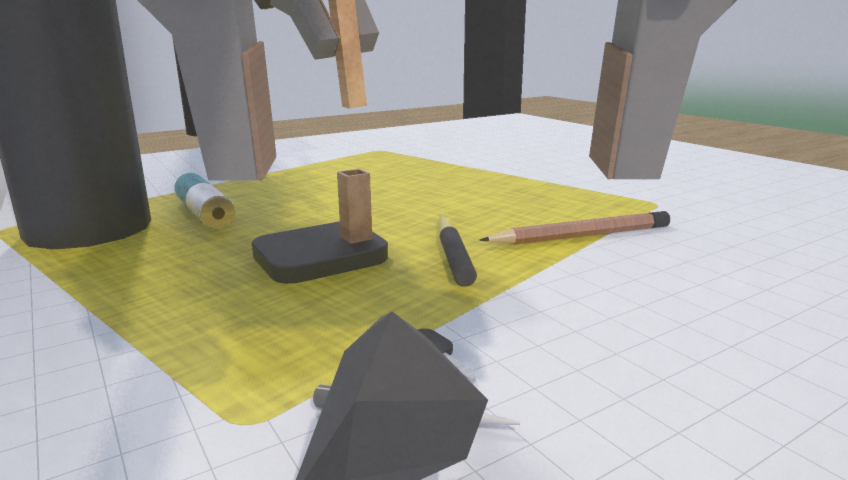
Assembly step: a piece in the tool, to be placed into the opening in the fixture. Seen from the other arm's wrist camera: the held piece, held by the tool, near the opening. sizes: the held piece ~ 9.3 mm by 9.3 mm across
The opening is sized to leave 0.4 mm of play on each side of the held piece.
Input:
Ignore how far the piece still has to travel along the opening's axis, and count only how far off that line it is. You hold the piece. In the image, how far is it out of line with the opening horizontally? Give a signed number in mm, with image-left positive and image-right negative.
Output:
-2.2 mm
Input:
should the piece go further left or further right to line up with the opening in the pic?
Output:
further left
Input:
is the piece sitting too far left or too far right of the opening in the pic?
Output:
too far right
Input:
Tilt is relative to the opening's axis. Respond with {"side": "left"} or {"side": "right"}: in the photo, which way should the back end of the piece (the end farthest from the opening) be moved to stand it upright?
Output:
{"side": "right"}
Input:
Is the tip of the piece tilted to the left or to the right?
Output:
The tip is tilted to the right.
